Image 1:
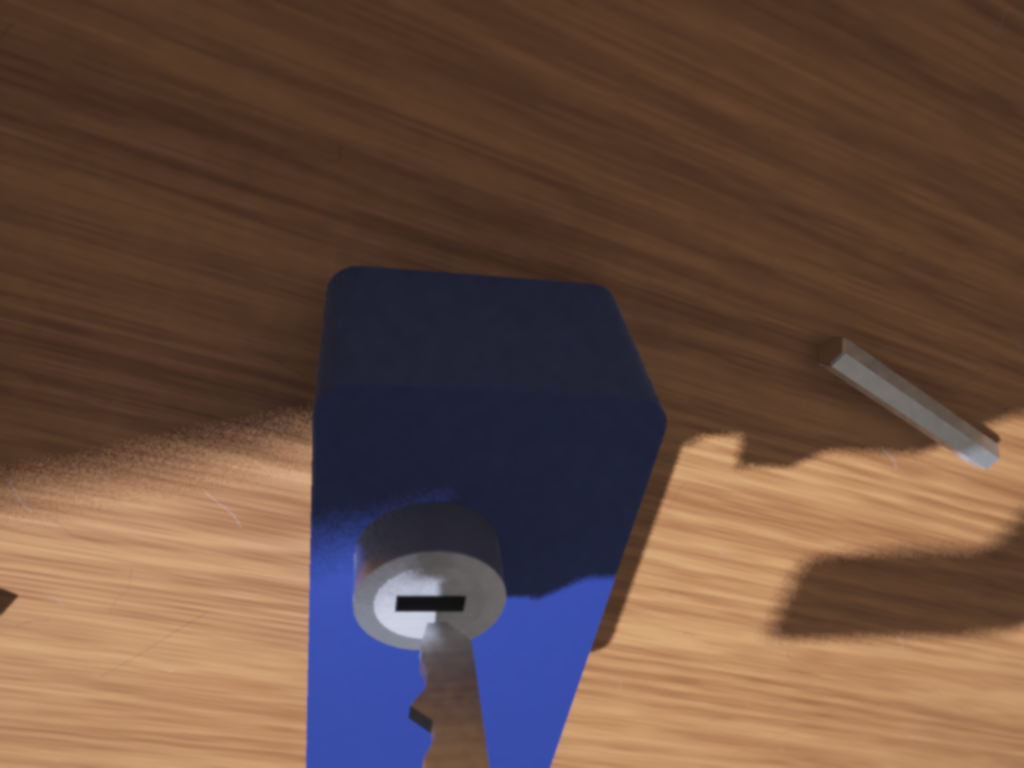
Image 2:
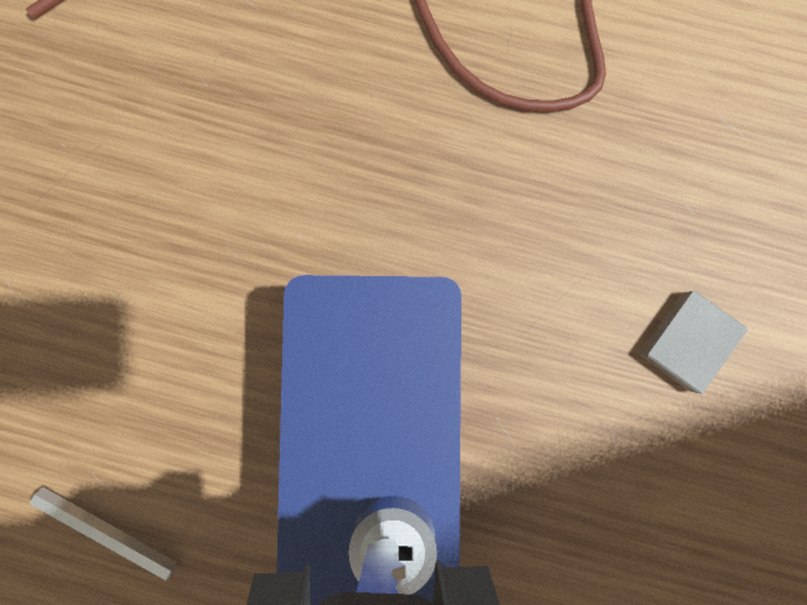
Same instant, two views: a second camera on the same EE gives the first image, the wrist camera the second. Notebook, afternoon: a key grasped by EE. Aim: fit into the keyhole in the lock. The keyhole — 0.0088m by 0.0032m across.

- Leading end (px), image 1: [436, 628]
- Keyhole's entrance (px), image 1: [430, 603]
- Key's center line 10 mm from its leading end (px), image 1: [443, 698]
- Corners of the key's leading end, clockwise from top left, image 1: [427, 622], [446, 621], [444, 634], [425, 635]
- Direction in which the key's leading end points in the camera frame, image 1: [-0.16, -0.58, 0.80]
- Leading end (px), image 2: [388, 545]
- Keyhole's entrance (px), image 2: [392, 553]
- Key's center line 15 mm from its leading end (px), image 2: [382, 580]
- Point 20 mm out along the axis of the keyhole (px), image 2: [389, 600]
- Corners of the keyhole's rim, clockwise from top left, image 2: [372, 545], [412, 546], [412, 560], [372, 560]
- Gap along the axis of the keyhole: 2.0 mm
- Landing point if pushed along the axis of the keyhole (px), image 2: [389, 541]
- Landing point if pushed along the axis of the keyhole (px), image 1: [435, 616]
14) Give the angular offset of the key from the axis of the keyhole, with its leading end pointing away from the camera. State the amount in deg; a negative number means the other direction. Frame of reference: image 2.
-1
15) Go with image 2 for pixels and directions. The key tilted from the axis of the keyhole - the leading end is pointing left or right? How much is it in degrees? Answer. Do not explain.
Right, 2°
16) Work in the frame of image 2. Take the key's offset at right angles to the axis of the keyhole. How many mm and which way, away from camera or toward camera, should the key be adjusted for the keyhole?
2.4 mm away from the camera.
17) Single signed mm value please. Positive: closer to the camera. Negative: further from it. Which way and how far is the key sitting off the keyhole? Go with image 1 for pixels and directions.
-2.6
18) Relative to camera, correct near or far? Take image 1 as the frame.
Near
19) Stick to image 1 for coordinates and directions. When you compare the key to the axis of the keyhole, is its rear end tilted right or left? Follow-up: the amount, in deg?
Right, 2°
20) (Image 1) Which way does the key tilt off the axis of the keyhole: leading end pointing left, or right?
Left
